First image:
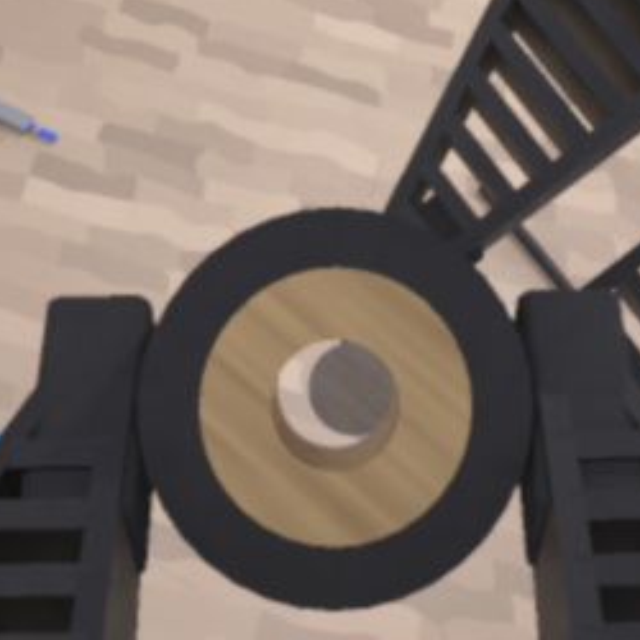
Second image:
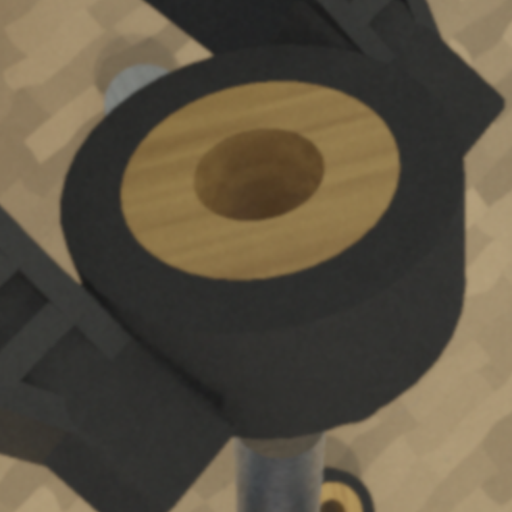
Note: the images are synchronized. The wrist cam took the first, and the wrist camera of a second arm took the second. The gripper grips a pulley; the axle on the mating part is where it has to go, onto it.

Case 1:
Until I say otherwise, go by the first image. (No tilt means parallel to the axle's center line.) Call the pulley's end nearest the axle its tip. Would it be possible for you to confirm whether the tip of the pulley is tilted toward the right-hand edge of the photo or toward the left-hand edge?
It is tilted toward the left-hand edge.

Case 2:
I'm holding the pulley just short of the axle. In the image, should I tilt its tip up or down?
Down

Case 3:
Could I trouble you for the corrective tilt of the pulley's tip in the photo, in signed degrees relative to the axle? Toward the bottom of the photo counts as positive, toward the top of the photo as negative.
+6°
